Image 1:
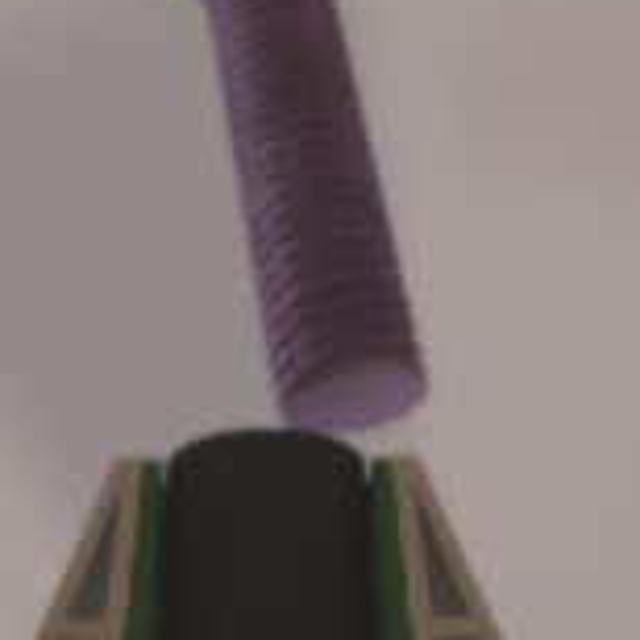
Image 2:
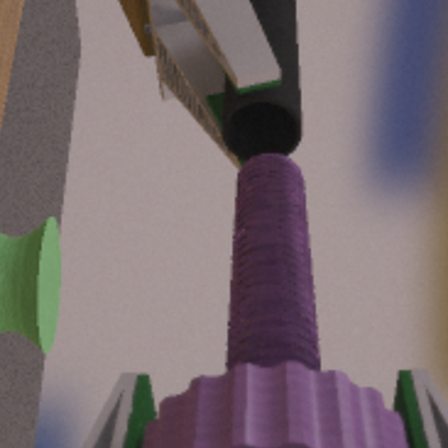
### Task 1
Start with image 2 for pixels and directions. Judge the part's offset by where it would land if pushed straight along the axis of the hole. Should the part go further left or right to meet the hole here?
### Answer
left

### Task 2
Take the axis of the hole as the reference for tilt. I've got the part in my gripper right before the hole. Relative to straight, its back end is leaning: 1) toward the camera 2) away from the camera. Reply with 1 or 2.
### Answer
1

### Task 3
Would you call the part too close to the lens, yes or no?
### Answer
No

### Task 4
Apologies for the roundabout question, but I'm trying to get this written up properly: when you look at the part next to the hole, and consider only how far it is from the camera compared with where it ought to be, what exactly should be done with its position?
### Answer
Move it closer to the camera
